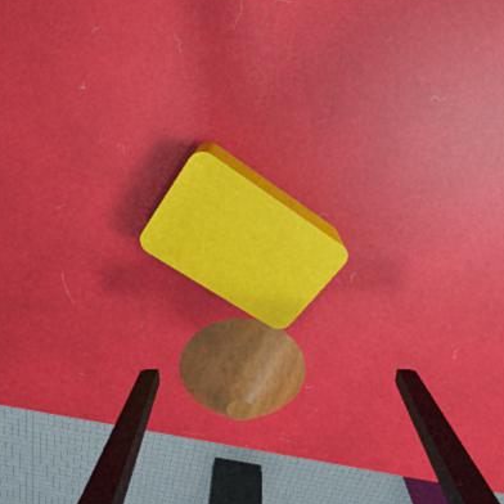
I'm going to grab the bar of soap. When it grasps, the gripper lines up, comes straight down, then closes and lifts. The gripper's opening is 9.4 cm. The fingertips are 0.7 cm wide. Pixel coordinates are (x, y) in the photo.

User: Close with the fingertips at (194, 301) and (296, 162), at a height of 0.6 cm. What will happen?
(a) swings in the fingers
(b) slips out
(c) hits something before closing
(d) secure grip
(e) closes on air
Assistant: d
